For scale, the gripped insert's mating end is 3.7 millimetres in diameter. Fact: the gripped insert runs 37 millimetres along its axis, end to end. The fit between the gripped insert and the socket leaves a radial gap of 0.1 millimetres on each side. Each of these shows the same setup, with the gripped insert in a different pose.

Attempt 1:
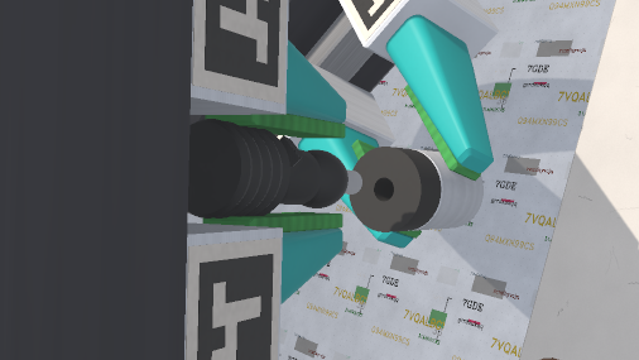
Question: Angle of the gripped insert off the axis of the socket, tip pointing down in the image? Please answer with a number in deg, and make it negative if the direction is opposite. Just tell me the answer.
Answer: 2
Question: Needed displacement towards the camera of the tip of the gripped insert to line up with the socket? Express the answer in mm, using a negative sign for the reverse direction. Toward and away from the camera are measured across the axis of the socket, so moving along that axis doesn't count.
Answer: -0.9
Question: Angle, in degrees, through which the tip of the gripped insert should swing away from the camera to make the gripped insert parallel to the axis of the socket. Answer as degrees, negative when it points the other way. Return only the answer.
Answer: -8
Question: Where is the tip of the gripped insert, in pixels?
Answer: (352, 182)
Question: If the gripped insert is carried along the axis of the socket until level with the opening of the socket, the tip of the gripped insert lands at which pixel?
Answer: (388, 183)
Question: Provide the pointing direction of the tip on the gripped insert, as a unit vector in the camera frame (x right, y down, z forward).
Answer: [0.40, 0.03, 0.92]
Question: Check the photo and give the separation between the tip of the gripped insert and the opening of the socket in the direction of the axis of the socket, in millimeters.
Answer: 10.6

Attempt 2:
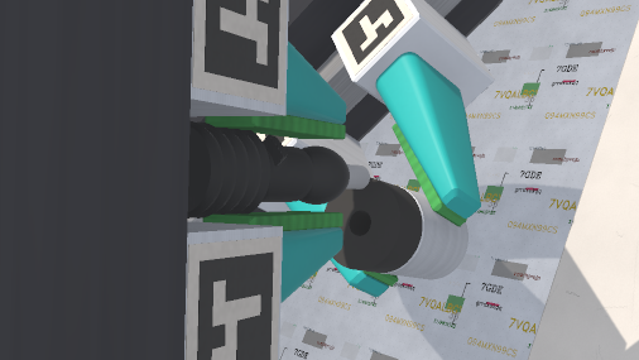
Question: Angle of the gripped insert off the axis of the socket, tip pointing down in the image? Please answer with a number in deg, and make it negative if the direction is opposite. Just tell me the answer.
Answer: -8
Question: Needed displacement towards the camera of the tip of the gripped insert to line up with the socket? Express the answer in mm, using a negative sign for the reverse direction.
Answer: 1.9
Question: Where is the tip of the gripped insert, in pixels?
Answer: (360, 177)
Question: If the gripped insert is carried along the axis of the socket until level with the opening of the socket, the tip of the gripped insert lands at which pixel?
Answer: (361, 177)
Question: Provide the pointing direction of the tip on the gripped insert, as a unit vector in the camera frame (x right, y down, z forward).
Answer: [0.52, 0.00, 0.85]
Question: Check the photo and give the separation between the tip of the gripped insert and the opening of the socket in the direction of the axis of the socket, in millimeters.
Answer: 0.4

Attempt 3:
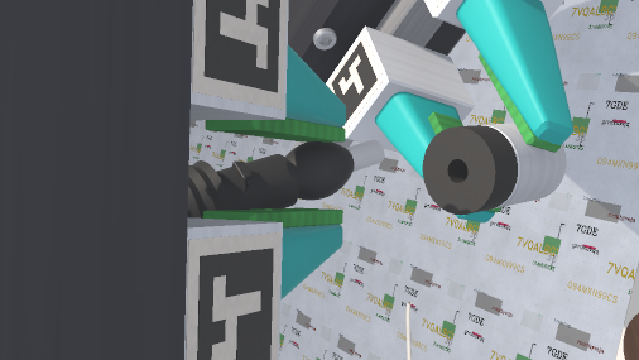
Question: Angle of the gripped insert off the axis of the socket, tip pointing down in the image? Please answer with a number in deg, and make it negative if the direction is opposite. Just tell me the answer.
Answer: -9
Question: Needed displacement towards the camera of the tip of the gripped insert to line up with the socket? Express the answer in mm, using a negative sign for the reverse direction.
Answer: 3.9
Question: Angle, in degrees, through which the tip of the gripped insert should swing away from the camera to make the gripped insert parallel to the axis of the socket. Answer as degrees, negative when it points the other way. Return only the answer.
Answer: 14
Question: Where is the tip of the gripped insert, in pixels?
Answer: (376, 151)
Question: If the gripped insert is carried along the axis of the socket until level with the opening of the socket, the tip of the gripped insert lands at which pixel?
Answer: (435, 145)
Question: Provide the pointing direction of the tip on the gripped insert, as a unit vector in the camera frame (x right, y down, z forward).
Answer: [0.77, -0.28, 0.58]
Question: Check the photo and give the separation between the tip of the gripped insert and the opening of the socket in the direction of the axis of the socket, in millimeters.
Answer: 14.7

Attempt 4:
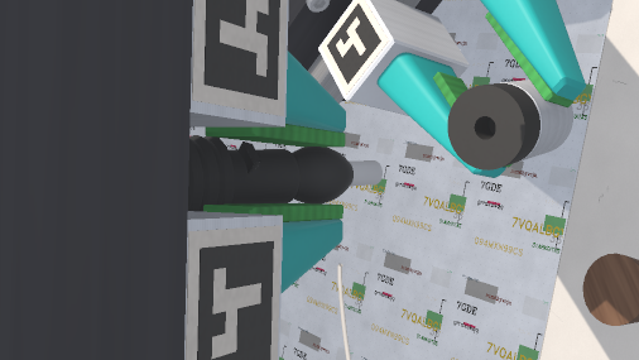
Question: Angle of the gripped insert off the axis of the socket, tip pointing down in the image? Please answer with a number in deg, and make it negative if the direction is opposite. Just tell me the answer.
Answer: 9
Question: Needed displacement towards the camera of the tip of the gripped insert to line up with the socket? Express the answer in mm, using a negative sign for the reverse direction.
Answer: 9.1
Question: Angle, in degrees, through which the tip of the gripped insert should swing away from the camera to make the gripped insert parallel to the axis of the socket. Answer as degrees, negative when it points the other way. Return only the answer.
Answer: 15
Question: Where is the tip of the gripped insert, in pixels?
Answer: (375, 172)
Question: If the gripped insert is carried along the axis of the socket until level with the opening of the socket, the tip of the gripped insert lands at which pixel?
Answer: (442, 155)
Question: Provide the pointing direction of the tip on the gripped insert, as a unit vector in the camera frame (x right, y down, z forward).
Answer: [0.74, -0.05, 0.67]
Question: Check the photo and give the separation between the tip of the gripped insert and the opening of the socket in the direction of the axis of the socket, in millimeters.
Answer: 21.6

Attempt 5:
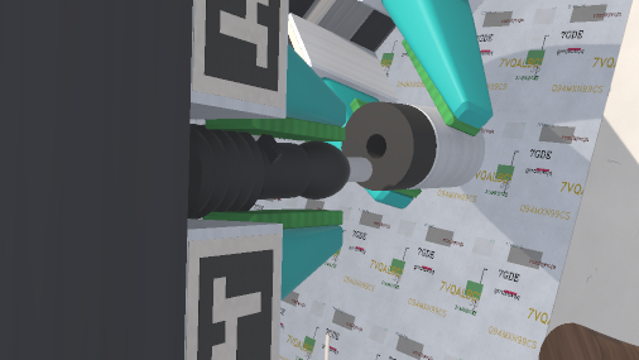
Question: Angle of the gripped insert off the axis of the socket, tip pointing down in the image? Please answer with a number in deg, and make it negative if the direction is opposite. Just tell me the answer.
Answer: 0
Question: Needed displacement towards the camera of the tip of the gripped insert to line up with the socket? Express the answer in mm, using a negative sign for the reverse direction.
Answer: -1.6
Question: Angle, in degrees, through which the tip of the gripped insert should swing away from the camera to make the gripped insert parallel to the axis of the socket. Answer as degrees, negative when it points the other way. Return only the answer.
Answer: 0
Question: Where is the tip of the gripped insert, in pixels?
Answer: (363, 169)
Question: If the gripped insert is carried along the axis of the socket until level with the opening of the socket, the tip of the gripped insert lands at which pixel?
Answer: (384, 169)
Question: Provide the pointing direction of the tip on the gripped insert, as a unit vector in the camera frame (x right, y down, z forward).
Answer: [0.56, -0.04, 0.83]
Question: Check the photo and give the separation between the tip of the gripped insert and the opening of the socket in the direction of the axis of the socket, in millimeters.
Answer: 5.6

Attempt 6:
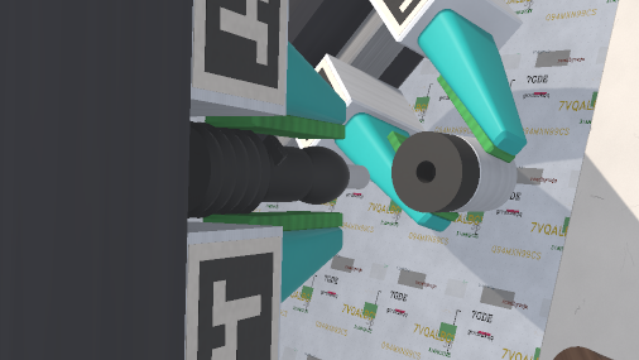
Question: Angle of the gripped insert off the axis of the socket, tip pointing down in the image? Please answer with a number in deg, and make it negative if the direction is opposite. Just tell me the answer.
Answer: 0
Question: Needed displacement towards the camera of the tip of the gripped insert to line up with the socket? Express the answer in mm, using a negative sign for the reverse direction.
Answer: 0.1
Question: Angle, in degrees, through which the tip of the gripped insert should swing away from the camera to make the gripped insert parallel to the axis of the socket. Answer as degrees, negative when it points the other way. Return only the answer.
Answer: 0
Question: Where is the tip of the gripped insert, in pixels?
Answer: (360, 177)
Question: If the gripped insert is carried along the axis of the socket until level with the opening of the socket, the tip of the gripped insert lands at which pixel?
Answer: (425, 180)
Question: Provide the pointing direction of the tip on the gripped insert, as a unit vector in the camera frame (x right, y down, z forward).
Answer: [0.52, 0.00, 0.85]
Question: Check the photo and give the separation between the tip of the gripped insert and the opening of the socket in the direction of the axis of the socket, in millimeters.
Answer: 20.1

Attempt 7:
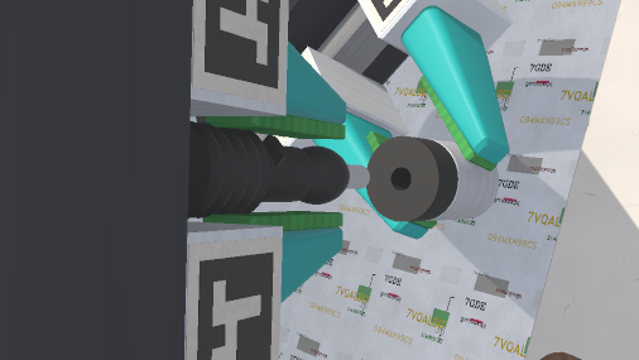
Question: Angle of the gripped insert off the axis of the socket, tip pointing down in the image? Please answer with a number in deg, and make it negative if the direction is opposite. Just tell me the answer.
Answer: 0
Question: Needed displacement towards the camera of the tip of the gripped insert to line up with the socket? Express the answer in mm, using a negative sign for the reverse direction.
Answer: 0.0
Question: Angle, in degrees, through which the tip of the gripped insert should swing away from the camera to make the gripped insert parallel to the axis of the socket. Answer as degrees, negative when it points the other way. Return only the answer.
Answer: 0
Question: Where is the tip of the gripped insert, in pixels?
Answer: (360, 177)
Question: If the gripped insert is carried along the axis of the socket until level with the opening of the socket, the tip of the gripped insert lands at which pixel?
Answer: (401, 178)
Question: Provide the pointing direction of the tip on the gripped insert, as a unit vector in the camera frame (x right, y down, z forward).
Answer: [0.52, 0.00, 0.85]
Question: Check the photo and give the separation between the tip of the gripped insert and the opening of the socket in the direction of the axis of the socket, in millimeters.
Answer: 12.0

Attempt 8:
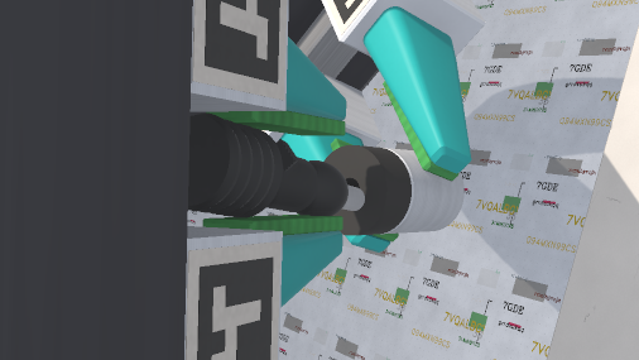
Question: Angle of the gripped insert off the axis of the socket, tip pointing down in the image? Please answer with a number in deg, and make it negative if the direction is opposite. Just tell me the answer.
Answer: 7
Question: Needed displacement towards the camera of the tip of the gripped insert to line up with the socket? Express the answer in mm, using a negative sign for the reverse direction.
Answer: -2.2
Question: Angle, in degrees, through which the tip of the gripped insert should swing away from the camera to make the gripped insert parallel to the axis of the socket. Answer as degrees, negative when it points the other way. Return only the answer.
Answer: -8
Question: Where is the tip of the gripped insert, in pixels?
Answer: (354, 199)
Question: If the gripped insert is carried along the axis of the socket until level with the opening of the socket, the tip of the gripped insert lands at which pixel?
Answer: (360, 199)
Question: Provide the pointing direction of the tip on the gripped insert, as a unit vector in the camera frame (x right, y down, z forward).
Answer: [0.45, 0.12, 0.89]
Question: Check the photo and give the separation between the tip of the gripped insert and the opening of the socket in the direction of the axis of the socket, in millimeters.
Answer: 1.5
